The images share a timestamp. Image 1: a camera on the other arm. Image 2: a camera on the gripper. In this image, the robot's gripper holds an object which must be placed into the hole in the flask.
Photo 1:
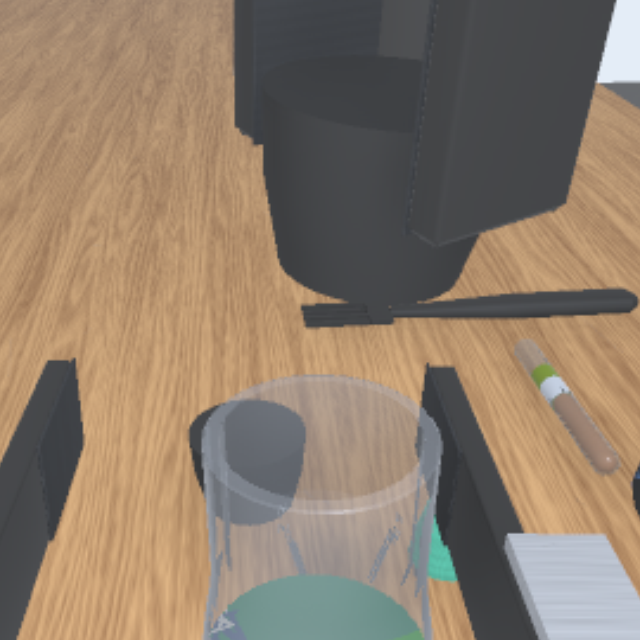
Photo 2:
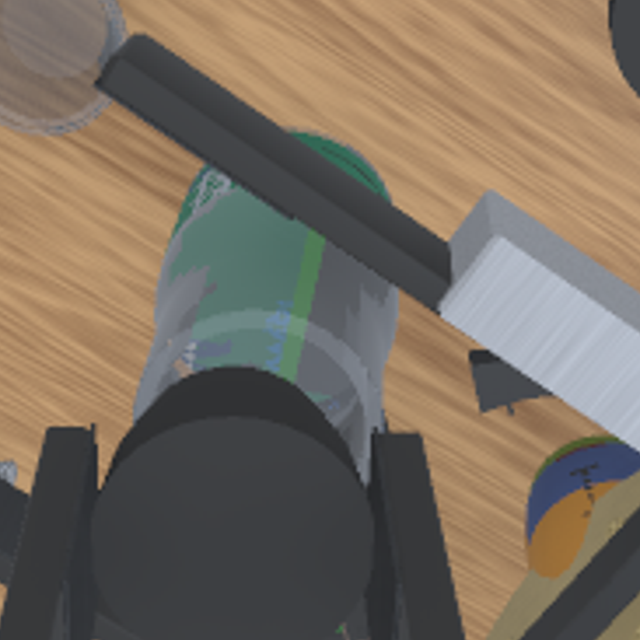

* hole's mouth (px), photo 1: (320, 435)
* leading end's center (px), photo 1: (368, 260)
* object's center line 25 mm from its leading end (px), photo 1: (391, 94)
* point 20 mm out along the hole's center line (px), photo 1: (322, 329)
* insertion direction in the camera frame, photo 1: [0.02, 0.82, 0.57]
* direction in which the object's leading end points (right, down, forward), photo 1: [-0.05, 0.79, 0.61]
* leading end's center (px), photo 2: (233, 458)
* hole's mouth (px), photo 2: (257, 428)
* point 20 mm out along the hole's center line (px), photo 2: (247, 489)
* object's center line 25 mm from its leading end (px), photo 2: (232, 545)
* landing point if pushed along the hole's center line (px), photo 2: (248, 373)
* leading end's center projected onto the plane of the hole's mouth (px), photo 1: (360, 413)

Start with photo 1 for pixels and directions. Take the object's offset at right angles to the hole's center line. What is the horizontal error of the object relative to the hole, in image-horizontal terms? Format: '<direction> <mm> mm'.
right 6.6 mm

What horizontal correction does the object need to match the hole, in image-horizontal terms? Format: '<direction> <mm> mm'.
left 6.6 mm

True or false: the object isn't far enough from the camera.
False

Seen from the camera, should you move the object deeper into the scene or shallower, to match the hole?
Shallower

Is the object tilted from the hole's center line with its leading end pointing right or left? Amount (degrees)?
left, 5°

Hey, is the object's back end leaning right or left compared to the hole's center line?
right

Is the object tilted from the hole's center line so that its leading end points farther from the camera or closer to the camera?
farther
